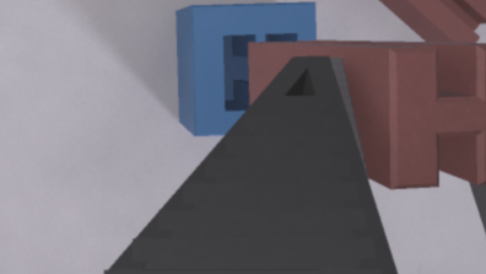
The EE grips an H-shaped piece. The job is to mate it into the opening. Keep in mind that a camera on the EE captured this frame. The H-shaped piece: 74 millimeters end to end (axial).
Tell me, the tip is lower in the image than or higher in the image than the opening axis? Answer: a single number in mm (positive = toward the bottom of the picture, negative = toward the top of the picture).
0.6
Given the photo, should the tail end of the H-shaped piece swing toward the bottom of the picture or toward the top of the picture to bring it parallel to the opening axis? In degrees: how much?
up, 0.5°
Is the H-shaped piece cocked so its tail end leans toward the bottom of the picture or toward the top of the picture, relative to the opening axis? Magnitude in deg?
down, 0.5°
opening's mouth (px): [261, 72]
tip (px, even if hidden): [285, 79]
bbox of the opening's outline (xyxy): [223, 33, 299, 110]
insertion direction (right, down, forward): [-0.08, -0.04, 1.00]
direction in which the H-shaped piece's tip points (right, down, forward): [-0.09, -0.05, 0.99]
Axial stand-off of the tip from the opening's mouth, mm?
Hard to tell from nearly end-on: roughly 17 to 36 mm. A look from the side would help.
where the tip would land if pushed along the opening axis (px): [262, 74]
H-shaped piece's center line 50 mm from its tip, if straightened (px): [375, 96]
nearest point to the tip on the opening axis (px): [284, 76]
